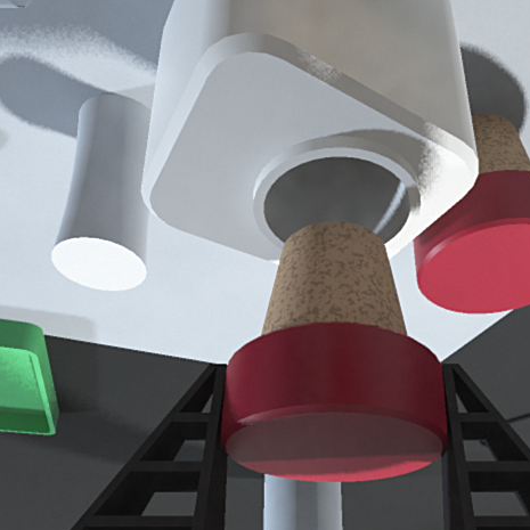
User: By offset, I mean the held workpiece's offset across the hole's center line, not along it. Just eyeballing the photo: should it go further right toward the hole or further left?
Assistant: It should go further right.
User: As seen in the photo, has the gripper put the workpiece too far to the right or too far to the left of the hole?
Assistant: It has put it too far to the left.
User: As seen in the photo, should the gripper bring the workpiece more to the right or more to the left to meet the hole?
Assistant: It should bring it more to the right.
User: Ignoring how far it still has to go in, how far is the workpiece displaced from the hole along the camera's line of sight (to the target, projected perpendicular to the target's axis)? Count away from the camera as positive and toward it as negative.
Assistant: +9.0 mm
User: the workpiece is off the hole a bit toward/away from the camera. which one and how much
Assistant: away, 9.0 mm
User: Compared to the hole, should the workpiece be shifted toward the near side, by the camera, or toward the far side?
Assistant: Toward the near side, 9.0 mm.
